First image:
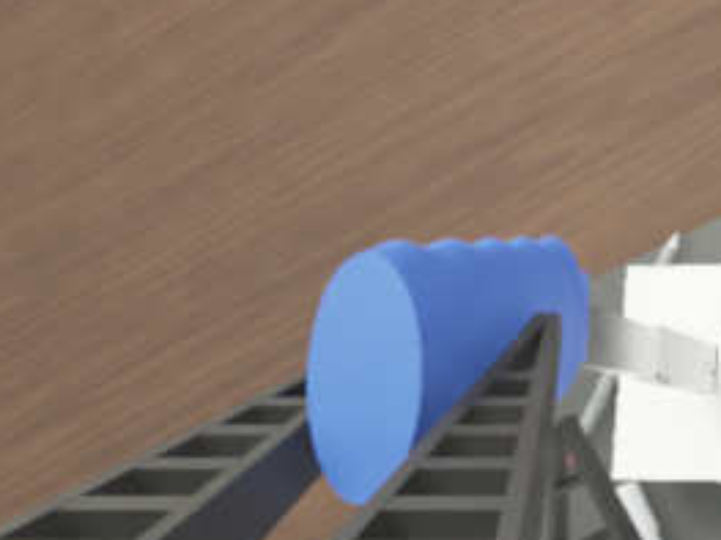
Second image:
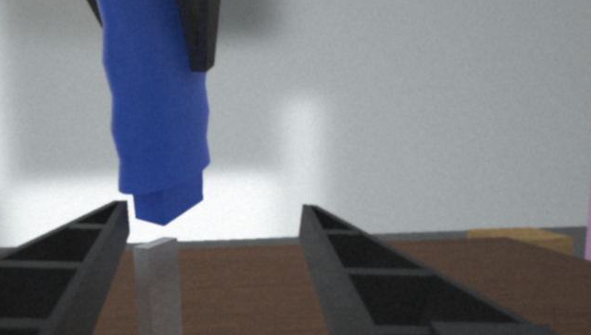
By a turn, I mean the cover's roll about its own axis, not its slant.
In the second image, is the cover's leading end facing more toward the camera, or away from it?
away
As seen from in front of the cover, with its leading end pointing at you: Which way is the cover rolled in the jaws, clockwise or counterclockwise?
counterclockwise
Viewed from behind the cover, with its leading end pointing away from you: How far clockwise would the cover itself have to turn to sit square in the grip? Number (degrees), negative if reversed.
-2.2
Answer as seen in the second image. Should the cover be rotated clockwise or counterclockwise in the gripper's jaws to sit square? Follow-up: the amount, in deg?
2.2° counterclockwise
